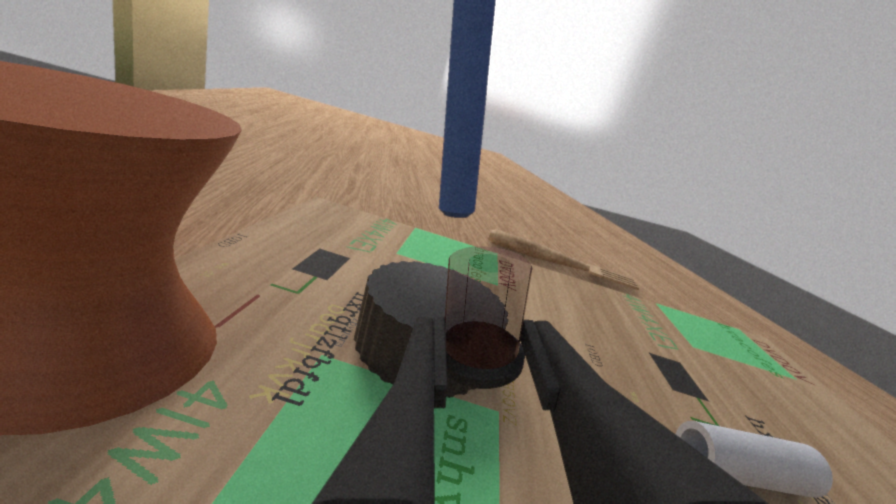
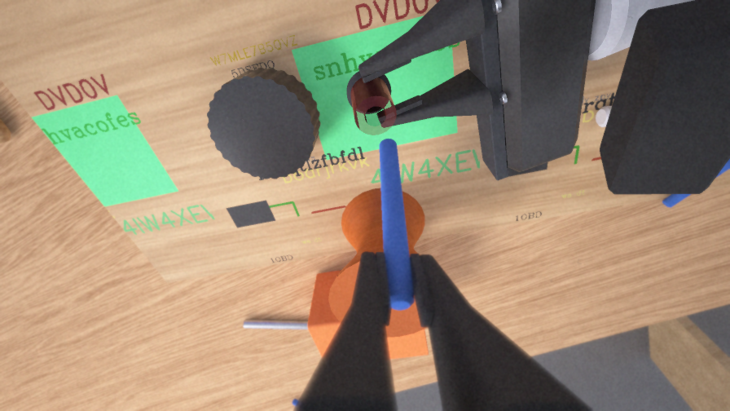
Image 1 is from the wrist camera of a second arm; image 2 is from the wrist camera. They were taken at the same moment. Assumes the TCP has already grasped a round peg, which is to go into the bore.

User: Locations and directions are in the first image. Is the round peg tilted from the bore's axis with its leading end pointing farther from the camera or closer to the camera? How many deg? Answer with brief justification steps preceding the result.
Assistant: Leading end at (456, 215)
30 mm back along its center line: (472, 26)
If it were straight, that would be at (470, 21)
The difference has a component of 3.7 px farther from the camera
At about 1.04 px/mm, that's 3.7 / 1.04 = 3.6 mm
Its back end leans asin(3.6 / 30) = 7° that way, so its leading end points closer to the camera
Answer: Closer, 7 deg
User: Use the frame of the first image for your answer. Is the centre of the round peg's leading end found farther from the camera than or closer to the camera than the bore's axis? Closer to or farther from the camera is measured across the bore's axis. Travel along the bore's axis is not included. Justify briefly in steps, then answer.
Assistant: The first image: leading end at (456, 215), bore at (490, 262)
The second image: leading end at (387, 144), bore at (375, 116)
Let g be the gap along the axis, d the offset away from the first image's camera, and s the offset to the right in the first image
s ≈ -7.1 mm
In the first image it looks 7.7 mm out along the axis: 0.91 g + 0.42 d + 0.02 s = 7.7
In the second image it looks 1.7 mm across the axis (right is positive): -1.0 d + 0.02 s = 1.7
Solving: g = 9.5 mm, d = -1.8 mm
Answer: Closer
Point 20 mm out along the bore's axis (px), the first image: (502, 157)
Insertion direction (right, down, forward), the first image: [-0.06, 0.91, 0.40]
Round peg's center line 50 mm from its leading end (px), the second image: (396, 255)
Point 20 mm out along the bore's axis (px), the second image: (383, 145)
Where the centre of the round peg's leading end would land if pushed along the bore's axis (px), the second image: (384, 131)
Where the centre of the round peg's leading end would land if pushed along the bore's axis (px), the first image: (452, 263)
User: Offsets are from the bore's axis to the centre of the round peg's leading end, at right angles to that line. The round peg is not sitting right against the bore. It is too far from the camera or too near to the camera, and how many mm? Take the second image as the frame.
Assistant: Too far from the camera, by 7.1 mm.
